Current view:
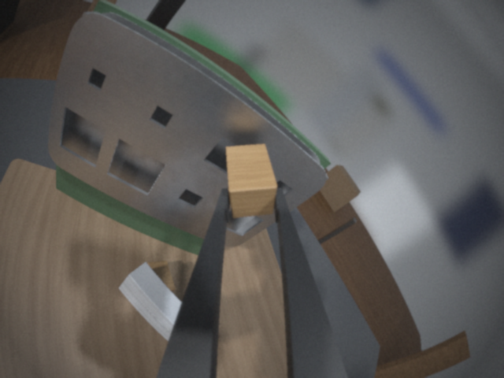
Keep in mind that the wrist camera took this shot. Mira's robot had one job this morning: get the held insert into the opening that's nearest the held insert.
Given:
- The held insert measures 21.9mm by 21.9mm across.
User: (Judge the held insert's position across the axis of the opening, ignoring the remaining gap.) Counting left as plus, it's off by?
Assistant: -11.8 mm
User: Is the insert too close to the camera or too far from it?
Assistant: Too close
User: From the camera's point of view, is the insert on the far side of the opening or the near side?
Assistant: The near side
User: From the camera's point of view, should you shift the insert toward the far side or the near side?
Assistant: The far side
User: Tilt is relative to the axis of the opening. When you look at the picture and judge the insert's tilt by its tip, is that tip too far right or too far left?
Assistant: The tip is too far left.
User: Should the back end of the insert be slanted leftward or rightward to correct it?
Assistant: It should be slanted leftward.
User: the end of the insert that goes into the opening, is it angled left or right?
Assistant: left
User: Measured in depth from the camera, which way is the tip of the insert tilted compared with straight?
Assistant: Toward the camera
